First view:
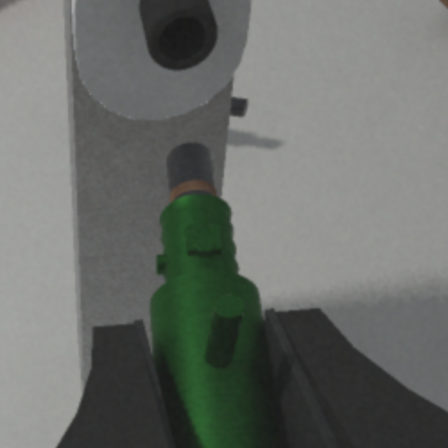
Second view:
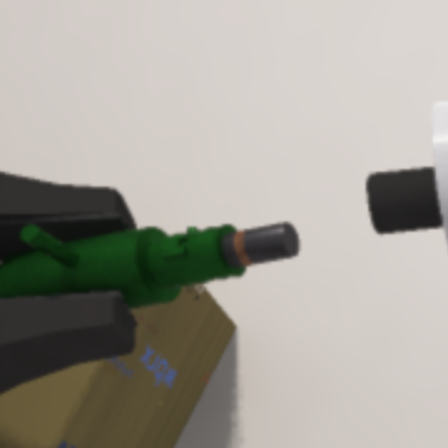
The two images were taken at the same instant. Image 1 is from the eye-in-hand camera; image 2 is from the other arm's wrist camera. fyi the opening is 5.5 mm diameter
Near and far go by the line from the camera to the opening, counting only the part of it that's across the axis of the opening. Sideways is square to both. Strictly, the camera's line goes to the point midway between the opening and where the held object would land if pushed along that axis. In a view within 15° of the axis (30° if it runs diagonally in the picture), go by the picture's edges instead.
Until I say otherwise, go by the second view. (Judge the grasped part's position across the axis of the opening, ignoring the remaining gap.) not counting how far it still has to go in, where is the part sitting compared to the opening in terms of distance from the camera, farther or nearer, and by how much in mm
farther, 7.1 mm

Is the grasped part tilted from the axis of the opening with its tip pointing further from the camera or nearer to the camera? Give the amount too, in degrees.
Nearer, 13°

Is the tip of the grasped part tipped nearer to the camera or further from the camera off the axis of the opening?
Nearer

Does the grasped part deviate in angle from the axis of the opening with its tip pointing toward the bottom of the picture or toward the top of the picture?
Up

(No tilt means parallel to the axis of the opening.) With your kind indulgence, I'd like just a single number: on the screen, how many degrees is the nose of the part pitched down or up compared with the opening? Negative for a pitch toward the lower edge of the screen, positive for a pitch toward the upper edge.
+4°
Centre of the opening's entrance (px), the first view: (182, 39)
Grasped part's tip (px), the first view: (189, 157)
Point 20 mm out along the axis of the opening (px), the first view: (208, 129)
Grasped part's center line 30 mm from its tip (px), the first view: (212, 383)
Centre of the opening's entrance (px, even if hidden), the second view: (372, 204)
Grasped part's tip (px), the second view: (291, 239)
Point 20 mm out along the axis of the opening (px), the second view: (221, 220)
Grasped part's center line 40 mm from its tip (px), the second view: (37, 287)
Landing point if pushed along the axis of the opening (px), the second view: (384, 229)
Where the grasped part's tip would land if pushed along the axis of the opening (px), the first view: (174, 99)
